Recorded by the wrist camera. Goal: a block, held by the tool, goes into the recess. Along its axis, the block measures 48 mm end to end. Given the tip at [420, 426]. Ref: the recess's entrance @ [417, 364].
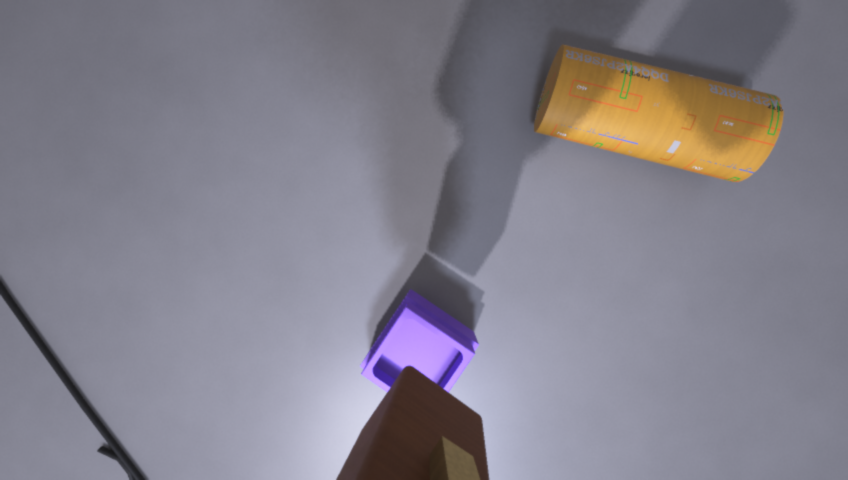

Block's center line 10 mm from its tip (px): [415, 449]
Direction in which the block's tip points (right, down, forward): [0.12, 0.00, 0.99]
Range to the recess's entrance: 14.0 cm
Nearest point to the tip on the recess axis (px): [408, 420]

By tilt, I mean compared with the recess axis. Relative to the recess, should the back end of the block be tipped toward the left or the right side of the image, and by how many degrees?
Toward the right side, 4 degrees

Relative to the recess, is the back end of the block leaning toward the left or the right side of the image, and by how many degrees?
Toward the left side, 4 degrees

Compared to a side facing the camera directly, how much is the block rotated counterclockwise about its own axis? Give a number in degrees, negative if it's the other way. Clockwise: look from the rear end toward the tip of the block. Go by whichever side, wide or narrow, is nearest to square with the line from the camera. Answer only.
-22

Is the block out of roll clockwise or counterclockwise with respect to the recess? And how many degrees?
0°
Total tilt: 4°
